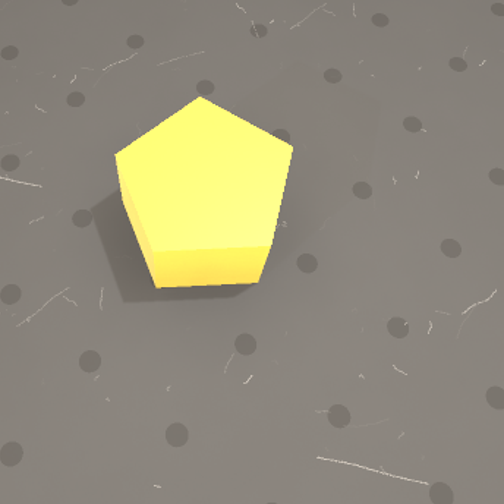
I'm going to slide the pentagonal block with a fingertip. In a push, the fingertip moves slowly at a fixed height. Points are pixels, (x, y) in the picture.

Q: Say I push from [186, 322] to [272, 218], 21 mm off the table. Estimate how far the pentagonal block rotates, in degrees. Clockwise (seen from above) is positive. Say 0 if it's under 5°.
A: -36
